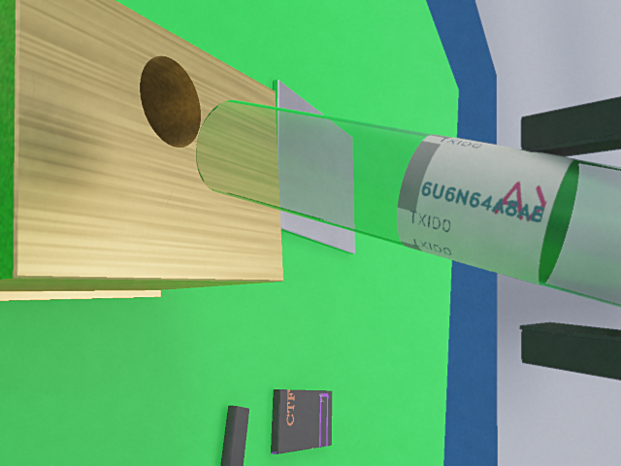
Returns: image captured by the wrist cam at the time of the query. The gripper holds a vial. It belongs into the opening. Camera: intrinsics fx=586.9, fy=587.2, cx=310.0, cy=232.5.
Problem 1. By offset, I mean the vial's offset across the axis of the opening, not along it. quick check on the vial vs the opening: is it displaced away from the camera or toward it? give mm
toward the camera, 20 mm
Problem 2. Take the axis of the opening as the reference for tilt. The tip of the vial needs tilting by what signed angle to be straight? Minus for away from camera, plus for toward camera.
+11°
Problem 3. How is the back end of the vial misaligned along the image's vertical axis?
Tilted down
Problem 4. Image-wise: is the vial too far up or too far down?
Too far down
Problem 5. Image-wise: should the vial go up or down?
Up
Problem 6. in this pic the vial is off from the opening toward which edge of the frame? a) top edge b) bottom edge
b
